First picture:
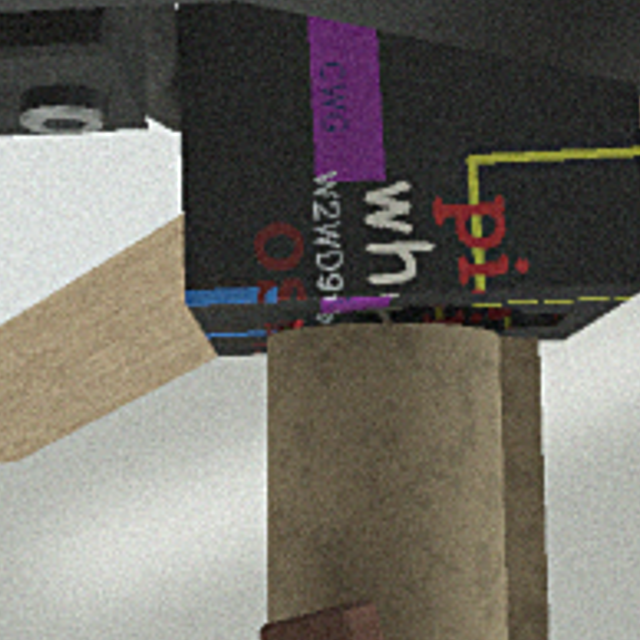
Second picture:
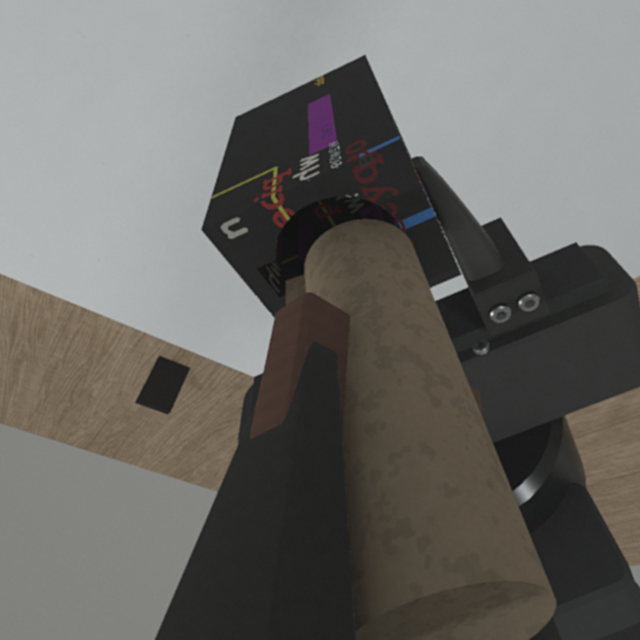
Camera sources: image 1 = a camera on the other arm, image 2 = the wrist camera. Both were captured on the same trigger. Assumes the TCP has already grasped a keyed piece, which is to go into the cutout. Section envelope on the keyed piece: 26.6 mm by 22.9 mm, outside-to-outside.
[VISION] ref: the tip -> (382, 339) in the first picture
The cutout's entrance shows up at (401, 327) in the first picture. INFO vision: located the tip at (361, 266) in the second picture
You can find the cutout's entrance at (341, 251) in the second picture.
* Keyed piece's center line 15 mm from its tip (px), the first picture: (384, 491)
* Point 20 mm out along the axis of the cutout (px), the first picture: (413, 523)
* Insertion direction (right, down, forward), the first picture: [-0.04, -0.99, 0.16]
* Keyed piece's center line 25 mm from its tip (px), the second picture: (382, 360)
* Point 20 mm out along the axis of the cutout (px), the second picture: (349, 322)
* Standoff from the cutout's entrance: 1.8 mm
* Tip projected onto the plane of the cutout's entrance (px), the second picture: (360, 261)
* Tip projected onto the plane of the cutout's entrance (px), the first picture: (381, 321)

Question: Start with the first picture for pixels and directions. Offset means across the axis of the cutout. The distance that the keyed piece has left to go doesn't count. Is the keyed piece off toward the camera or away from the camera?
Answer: toward the camera

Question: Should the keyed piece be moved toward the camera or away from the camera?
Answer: away from the camera

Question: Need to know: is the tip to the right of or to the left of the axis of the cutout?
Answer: Left

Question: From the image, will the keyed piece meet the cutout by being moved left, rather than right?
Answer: No

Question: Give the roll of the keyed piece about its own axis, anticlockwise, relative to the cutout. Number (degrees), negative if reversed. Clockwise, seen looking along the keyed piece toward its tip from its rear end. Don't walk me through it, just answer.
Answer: -7

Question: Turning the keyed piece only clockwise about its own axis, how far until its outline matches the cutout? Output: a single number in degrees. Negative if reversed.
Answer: -7

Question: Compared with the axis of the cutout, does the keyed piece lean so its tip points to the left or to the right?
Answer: Right
